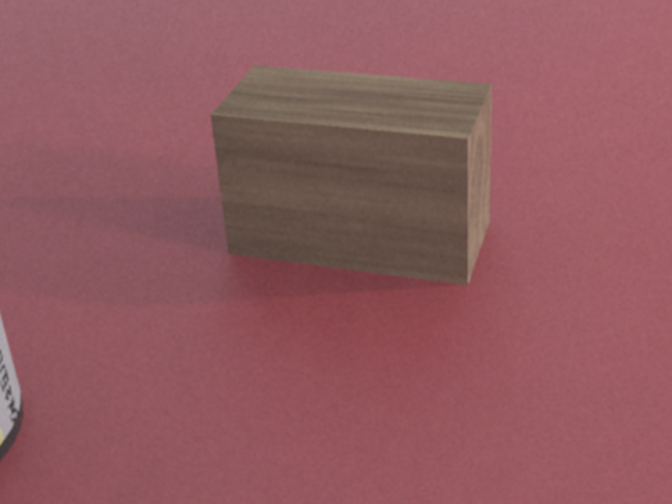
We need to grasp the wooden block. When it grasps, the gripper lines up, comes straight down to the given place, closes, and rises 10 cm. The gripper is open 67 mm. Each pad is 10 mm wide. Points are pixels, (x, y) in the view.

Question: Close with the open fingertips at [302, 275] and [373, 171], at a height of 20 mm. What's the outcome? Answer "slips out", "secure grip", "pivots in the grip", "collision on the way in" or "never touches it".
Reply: collision on the way in
